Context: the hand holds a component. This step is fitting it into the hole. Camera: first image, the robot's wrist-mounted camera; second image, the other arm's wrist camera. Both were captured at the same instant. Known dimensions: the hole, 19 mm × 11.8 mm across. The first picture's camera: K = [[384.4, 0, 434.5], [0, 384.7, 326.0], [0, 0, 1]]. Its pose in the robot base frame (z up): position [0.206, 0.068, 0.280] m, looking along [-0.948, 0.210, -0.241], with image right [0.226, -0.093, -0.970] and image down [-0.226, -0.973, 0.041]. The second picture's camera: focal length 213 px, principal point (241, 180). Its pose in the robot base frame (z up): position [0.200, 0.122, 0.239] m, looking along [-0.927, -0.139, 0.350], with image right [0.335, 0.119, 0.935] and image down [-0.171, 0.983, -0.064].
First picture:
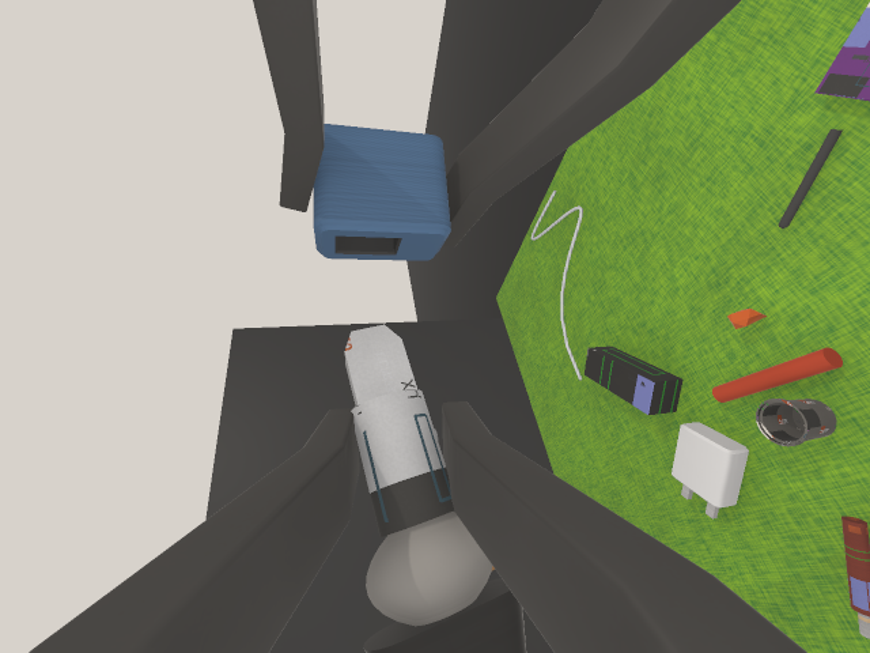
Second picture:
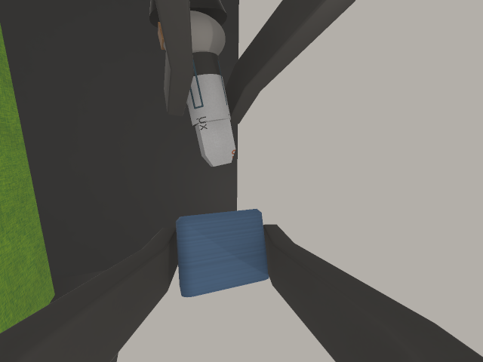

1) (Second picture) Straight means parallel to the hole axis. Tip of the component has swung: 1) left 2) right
2

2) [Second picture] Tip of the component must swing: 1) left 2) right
1

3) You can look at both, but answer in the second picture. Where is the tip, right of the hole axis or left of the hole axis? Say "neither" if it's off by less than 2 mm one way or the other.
neither

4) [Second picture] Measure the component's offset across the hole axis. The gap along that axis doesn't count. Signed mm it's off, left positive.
1 mm

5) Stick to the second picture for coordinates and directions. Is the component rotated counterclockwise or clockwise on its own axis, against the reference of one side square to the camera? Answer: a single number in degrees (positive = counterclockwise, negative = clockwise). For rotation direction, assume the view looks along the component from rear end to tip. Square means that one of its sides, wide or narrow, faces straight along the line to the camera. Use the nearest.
16

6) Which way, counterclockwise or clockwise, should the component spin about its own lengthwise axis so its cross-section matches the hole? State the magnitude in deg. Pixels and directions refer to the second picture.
0°

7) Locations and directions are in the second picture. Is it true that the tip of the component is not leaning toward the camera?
Yes

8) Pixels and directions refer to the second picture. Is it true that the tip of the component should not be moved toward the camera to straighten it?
No

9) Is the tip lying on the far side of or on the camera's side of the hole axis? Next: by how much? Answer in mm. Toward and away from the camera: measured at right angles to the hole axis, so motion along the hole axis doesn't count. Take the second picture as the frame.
far side, 5 mm

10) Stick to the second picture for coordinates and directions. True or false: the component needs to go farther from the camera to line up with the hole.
False
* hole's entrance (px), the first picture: (367, 246)
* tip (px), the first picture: (367, 332)
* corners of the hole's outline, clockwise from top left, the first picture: (337, 237), (399, 239), (394, 254), (337, 252)
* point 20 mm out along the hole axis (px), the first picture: (370, 305)
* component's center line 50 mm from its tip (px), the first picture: (412, 492)
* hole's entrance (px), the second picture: (226, 211)
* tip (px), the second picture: (221, 164)
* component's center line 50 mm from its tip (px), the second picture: (201, 74)
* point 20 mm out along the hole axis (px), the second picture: (223, 175)
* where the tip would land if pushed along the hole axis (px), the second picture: (225, 212)
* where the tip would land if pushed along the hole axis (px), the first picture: (364, 253)
